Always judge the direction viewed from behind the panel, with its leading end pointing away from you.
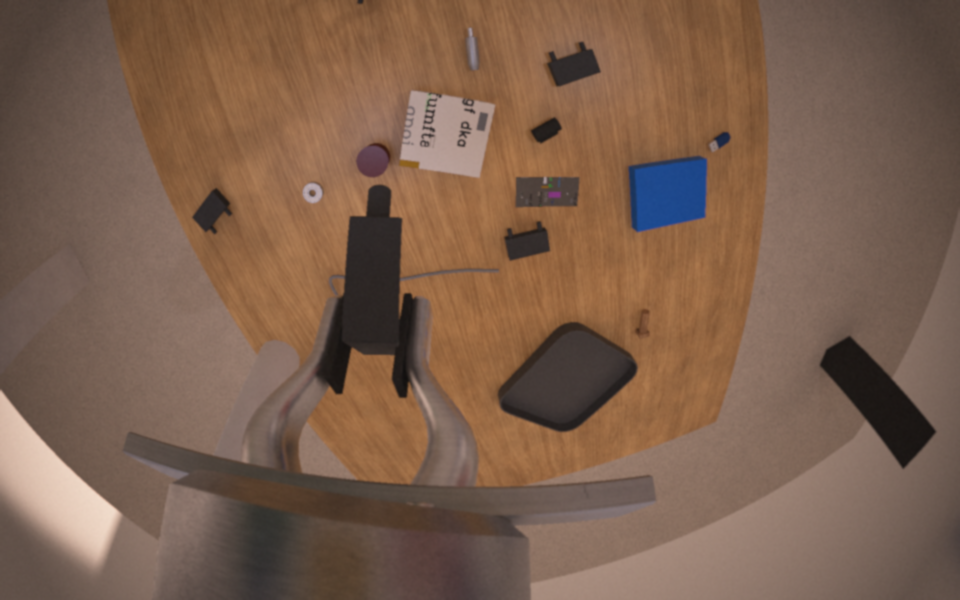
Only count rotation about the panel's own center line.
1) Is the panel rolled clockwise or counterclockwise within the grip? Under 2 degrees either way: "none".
Clockwise
